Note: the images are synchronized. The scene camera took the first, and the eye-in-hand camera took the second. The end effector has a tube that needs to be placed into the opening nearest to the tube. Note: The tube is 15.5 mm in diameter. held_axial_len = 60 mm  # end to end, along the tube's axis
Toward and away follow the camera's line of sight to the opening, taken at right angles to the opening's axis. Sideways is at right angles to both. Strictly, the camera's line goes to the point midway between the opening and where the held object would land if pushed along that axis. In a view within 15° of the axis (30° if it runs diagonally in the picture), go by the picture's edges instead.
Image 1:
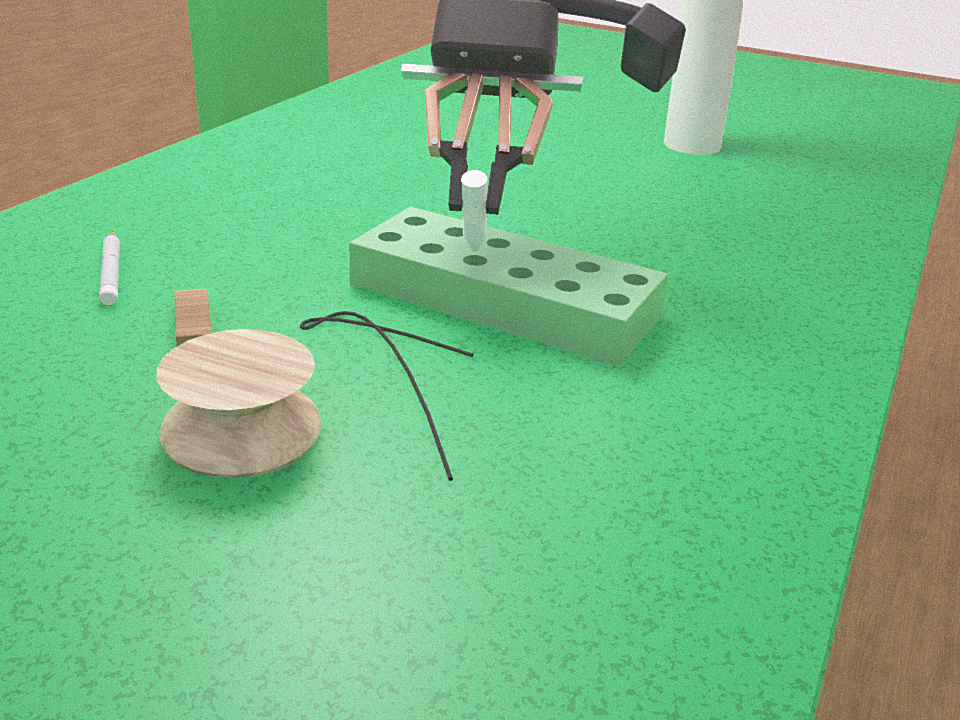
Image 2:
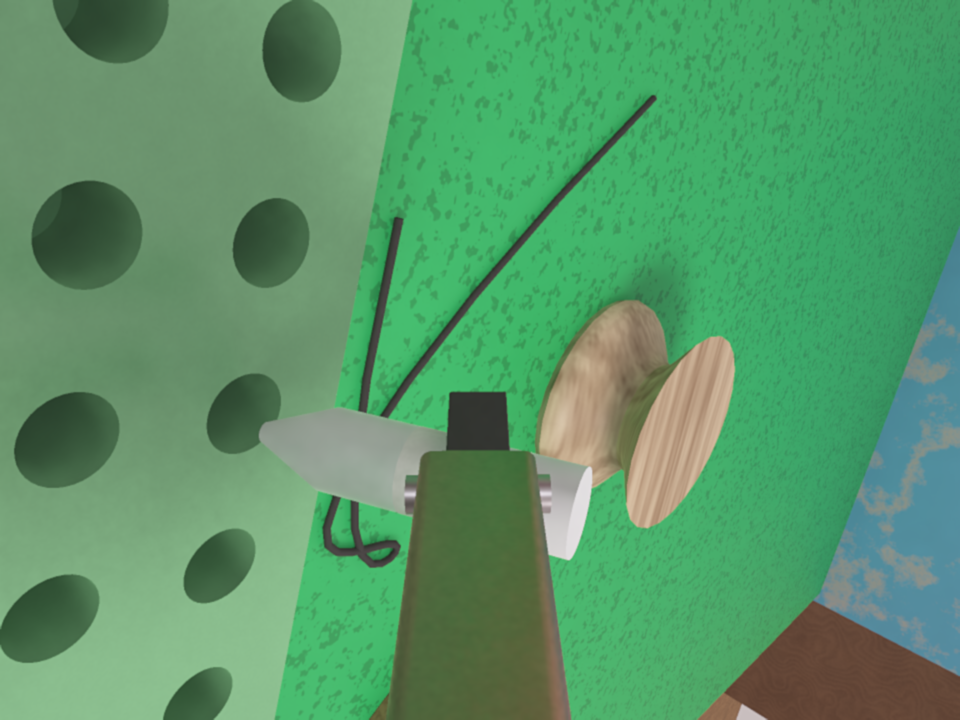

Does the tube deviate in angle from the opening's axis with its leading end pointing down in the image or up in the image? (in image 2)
down
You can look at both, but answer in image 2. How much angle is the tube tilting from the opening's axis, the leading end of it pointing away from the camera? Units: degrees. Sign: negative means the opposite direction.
-13
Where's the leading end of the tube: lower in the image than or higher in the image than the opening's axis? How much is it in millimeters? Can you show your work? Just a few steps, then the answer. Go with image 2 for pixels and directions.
Leading end at [265, 432], opening at [245, 414]
Gap along the axis ≈ 7.2 mm
Pushed straight in, it lands at [242, 417]
Its miss has a component of 4.4 px down in the image
Scale that way ≈ 5.37 px/mm
Offset = 4.4 / 5.37 = 0.8 mm
Answer: lower, 0.8 mm
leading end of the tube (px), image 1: [475, 249]
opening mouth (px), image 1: [475, 260]
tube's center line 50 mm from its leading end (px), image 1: [474, 191]
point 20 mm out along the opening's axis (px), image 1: [476, 232]
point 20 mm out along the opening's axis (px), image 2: [312, 456]
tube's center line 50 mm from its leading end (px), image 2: [520, 497]
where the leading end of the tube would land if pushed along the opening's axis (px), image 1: [474, 259]
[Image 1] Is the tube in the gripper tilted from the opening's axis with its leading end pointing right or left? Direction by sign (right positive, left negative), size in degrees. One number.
3
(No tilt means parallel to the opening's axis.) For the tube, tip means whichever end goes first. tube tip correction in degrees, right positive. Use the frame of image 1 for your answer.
-3
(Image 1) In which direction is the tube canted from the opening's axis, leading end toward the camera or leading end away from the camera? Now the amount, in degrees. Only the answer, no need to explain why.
away, 20°
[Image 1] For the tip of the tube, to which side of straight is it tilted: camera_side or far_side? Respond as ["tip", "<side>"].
["tip", "far_side"]
